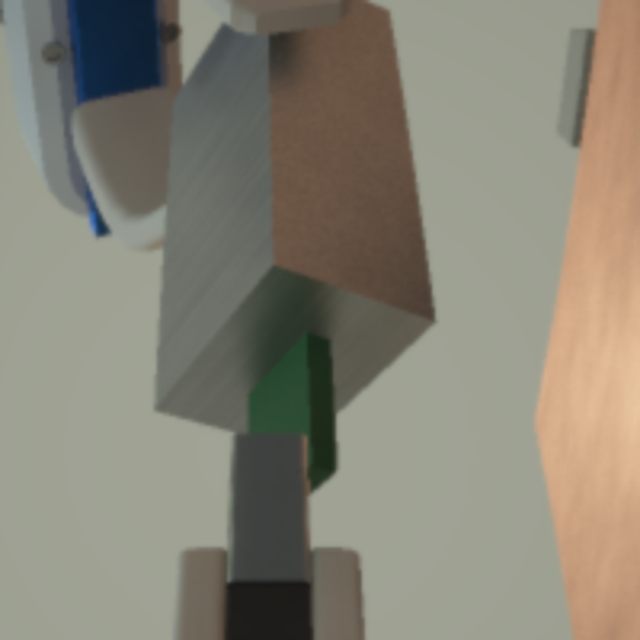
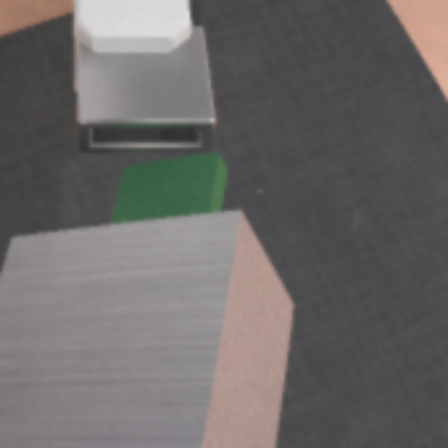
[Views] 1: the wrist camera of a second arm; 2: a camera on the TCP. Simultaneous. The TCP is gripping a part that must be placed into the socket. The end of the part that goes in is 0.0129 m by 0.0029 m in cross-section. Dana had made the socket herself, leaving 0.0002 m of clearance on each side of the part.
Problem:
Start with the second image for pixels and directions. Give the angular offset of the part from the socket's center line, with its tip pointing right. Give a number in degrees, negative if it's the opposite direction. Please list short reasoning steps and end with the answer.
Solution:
Tip at (175, 165)
30 mm back along its center line: (130, 383)
If it were straight, that would be at (192, 391)
The difference has a component of 61.6 px left
At about 9.28 px/mm, that's 61.6 / 9.28 = 6.6 mm
Its tail end leans asin(6.6 / 30) = 13° that way, so its tip points right
=> 13
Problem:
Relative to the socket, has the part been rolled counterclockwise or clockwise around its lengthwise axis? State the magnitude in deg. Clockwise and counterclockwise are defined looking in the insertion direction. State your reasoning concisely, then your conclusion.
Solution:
Across its tip, its midline runs from (131, 171) to (221, 159)
Matched to the socket, that would run from (126, 156) to (224, 174)
So it's rolled about 28° counterclockwise
=> Counterclockwise, 28°
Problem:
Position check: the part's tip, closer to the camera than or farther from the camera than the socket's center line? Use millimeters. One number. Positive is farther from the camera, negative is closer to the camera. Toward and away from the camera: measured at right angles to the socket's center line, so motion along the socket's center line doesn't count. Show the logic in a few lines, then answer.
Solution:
The second image: tip at (175, 165), socket at (146, 137)
The first image: tip at (291, 498), socket at (268, 494)
Let g be the gap along the axis, d the offset away from the second image's camera, and s the offset to the right in the second image
s ≈ 3.3 mm
In the second image it looks 3.7 mm out along the axis: 0.78 g + 0.62 d - 0.01 s = 3.7
In the first image it looks 2.2 mm across the axis (right is positive): 0.99 d - 0.11 s = 2.2
Solving: g = 2.7 mm, d = 2.6 mm
=> 2.6
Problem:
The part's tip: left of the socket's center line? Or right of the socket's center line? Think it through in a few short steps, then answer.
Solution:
Tip at (175, 165), socket at (146, 137)
Gap along the axis ≈ 2.7 mm
Pushed straight in, it lands at (174, 148)
Its miss has a component of 26.9 px right
Scale that way ≈ 8.04 px/mm
Offset = 26.9 / 8.04 = 3.3 mm
=> Right
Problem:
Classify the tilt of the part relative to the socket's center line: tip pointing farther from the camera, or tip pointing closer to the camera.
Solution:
Farther
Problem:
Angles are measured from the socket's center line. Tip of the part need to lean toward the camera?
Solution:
Yes
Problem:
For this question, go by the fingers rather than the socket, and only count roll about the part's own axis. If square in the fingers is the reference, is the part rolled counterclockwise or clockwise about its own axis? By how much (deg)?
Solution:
Counterclockwise, 28°
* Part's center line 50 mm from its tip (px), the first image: (280, 145)
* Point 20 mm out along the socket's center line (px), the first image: (268, 353)
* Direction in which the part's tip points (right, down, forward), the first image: [0.01, 0.86, -0.52]
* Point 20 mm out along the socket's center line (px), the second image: (155, 278)
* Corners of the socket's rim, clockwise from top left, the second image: (92, 129), (200, 129), (198, 145), (92, 146)
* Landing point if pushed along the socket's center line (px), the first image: (291, 519)
